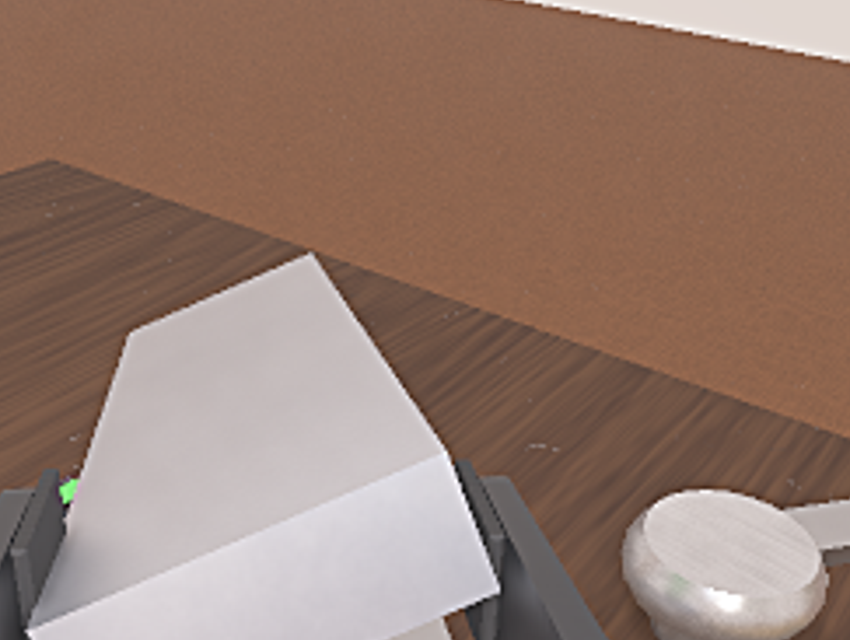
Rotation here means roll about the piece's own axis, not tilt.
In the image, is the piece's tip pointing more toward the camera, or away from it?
away

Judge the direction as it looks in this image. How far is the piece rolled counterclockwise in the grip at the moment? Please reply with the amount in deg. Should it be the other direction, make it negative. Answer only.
22
